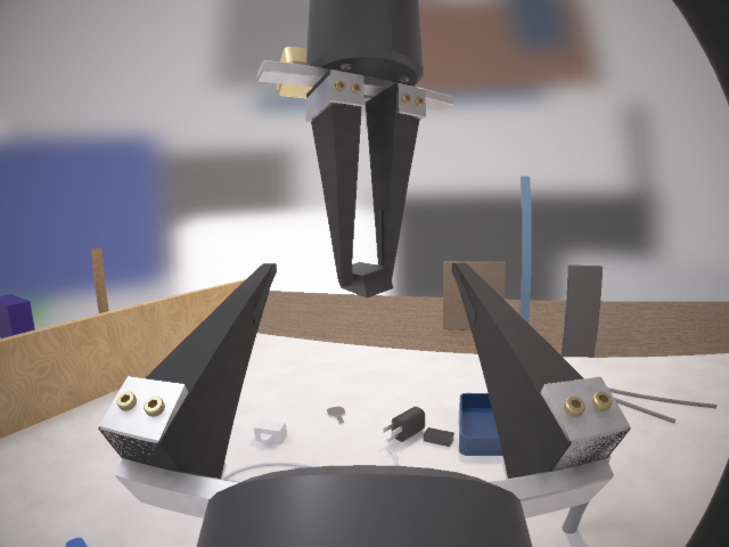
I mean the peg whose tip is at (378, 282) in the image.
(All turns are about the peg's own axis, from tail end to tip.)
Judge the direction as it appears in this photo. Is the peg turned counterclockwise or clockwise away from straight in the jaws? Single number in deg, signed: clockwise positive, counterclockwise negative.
-13

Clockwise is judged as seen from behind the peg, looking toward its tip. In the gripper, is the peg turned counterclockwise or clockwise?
clockwise
